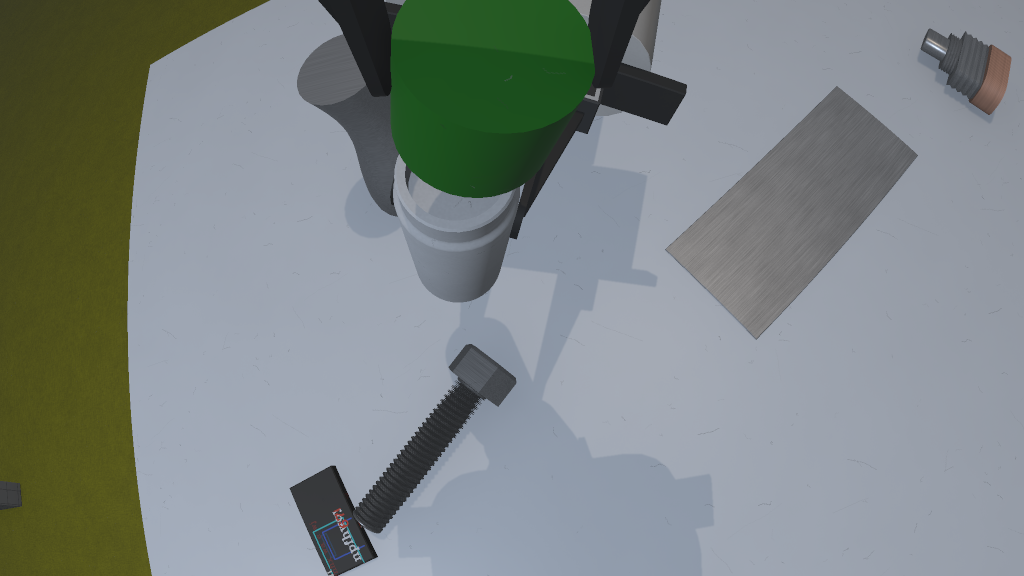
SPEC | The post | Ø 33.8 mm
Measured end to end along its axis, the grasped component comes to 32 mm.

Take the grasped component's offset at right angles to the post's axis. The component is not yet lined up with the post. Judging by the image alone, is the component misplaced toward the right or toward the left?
Toward the right
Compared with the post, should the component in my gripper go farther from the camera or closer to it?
It should go closer to the camera.
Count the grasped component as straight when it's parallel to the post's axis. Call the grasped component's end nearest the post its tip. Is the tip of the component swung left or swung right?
It's swung left.
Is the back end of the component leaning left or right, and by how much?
Right, 6.2°
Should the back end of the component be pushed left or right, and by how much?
Left, 6.2°
